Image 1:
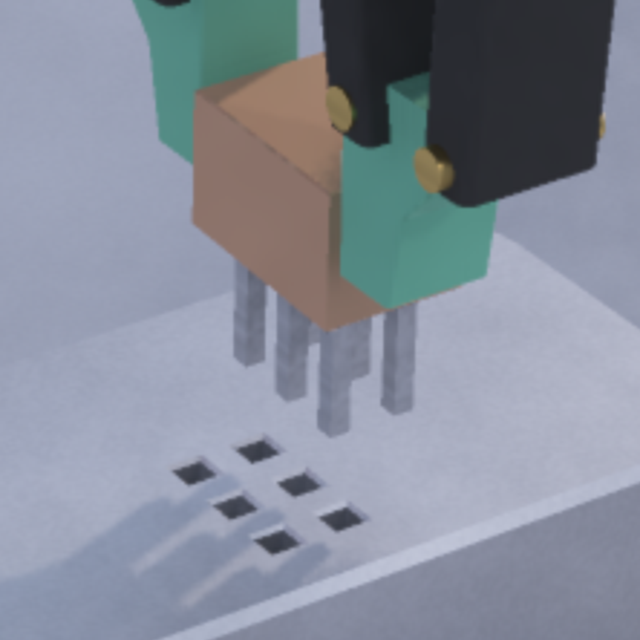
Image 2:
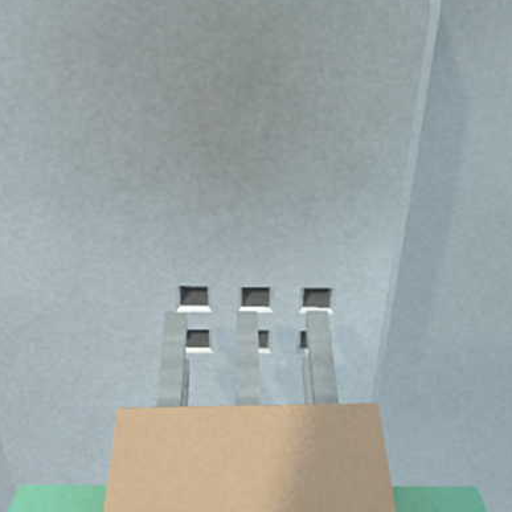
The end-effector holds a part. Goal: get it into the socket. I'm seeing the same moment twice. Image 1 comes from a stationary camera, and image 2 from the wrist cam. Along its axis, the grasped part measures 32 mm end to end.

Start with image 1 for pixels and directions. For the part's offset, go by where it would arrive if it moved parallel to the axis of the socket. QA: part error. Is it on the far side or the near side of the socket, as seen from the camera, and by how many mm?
Far side, 5.0 mm
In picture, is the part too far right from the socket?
Yes
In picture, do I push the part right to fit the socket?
No
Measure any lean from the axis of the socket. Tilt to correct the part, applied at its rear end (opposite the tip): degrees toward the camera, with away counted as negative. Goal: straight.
-1.6°
